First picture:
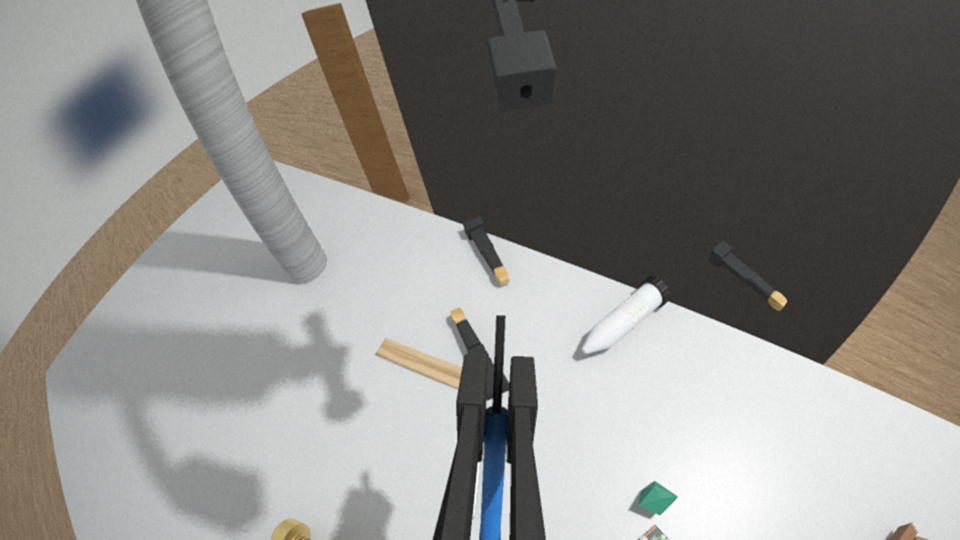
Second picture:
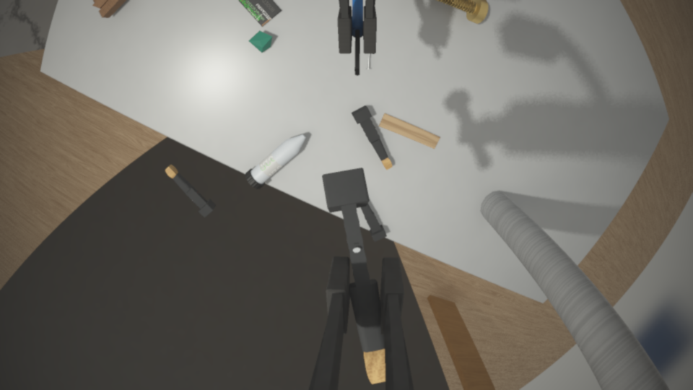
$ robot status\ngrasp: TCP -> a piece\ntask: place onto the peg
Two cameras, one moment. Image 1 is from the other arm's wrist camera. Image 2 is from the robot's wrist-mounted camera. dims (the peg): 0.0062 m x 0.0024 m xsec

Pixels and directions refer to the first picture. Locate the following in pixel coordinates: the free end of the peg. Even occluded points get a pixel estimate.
[500, 315]

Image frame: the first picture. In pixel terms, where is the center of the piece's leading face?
[526, 91]

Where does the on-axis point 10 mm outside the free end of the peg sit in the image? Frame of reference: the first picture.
[502, 275]

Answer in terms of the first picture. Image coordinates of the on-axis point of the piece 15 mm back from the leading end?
[513, 42]

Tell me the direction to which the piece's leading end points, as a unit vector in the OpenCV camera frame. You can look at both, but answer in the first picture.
[0.16, 0.98, -0.08]

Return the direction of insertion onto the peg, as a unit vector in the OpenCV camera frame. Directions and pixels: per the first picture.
[-0.04, 1.00, -0.05]

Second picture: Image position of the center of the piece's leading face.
[342, 176]

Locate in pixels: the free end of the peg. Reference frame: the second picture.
[357, 72]

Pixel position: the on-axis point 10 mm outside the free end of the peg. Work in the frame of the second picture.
[357, 90]

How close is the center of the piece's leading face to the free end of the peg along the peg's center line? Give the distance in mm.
52.8 mm

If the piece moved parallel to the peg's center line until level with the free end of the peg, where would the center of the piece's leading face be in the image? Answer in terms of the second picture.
[346, 54]

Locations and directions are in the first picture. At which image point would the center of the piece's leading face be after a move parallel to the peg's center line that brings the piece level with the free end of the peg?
[521, 320]

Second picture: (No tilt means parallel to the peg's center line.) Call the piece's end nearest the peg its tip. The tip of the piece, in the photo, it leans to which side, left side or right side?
left

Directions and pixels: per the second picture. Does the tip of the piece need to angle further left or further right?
Further right

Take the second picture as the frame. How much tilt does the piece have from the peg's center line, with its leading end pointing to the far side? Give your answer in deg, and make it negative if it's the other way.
-1

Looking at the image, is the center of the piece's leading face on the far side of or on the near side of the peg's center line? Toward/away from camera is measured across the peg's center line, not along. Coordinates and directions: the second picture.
near side

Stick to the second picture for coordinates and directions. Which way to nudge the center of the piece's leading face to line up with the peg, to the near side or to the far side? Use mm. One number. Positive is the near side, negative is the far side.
-13.4

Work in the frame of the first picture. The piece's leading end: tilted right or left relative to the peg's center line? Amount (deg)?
12 degrees right

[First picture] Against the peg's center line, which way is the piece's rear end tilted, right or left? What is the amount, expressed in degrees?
12 degrees left
